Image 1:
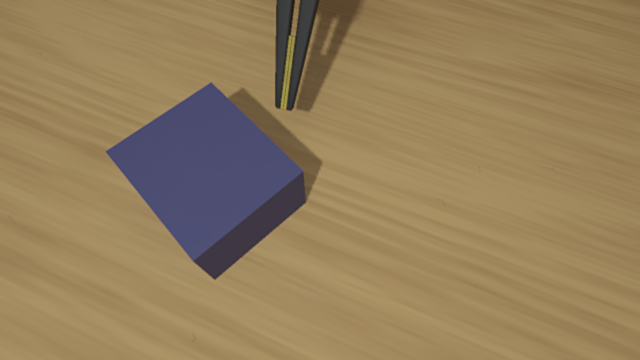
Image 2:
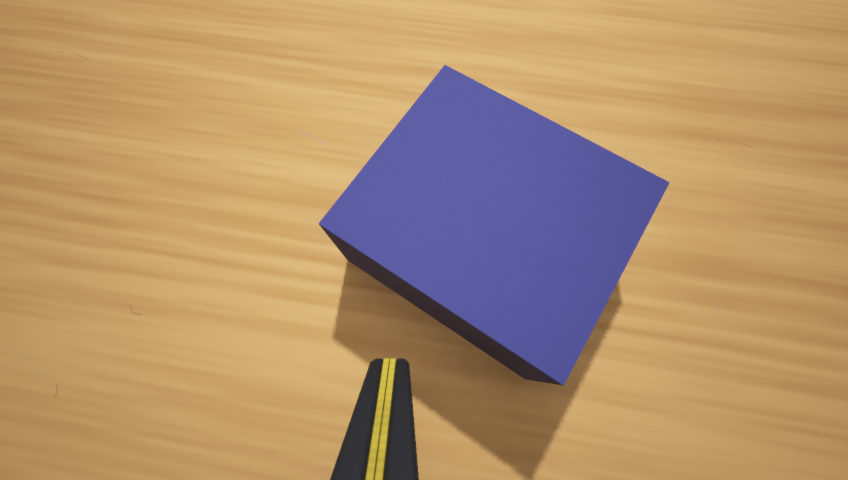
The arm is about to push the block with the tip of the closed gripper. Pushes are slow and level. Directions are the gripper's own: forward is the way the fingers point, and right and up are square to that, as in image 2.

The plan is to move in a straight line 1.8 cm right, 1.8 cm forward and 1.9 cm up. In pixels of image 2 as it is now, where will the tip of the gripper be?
(459, 263)

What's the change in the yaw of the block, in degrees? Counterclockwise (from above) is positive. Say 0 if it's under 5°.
0
